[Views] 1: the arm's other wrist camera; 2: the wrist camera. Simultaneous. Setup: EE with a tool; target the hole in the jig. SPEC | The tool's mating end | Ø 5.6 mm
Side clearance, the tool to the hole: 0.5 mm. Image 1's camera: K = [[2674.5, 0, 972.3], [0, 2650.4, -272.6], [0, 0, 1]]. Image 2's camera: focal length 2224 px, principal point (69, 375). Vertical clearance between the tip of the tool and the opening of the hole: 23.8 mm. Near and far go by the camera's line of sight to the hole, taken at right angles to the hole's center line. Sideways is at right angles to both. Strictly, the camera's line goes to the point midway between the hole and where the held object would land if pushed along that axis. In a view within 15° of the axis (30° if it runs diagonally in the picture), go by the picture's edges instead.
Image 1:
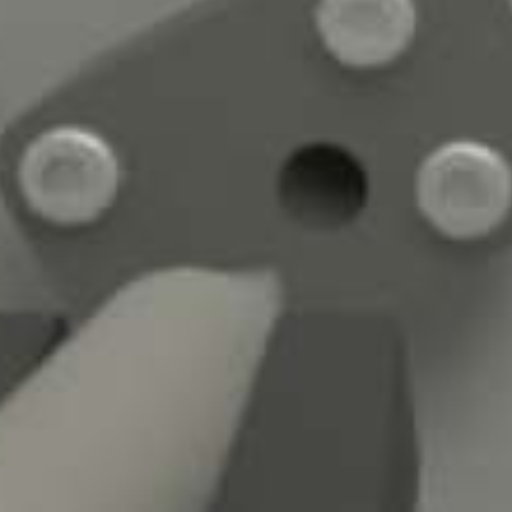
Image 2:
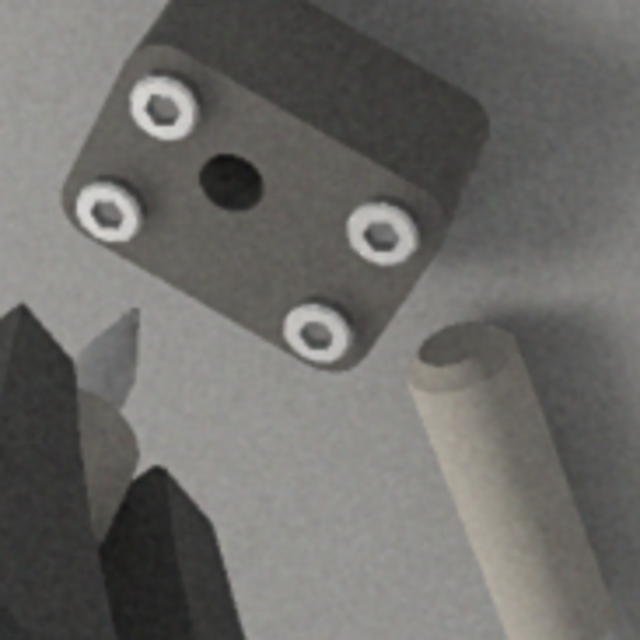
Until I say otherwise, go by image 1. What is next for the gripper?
Tilt the tool's back end 3° right, pivoting on its tip. Shift the tool 1 mm left and 1 mm down in the image. Then guide it straight in.
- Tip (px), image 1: (272, 274)
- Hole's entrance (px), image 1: (322, 187)
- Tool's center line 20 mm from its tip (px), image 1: (179, 382)
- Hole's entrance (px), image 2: (231, 183)
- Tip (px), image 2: (135, 311)
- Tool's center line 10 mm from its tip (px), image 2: (100, 380)
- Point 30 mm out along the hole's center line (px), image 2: (128, 359)
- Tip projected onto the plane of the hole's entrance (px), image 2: (216, 175)
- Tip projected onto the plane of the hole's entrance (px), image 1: (341, 175)
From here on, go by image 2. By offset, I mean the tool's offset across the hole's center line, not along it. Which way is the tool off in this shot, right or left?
It's off to the left.
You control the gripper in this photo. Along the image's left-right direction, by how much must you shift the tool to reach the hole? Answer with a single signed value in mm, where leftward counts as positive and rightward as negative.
-2 mm
